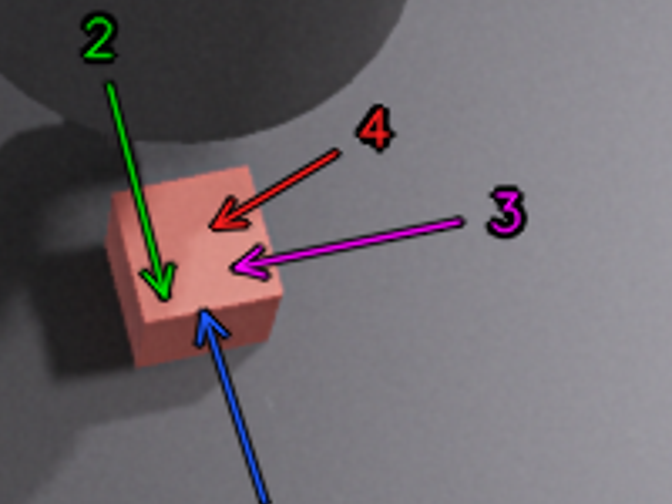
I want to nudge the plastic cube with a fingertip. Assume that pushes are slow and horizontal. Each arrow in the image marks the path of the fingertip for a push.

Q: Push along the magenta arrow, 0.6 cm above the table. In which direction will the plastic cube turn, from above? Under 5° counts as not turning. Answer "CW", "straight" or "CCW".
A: straight
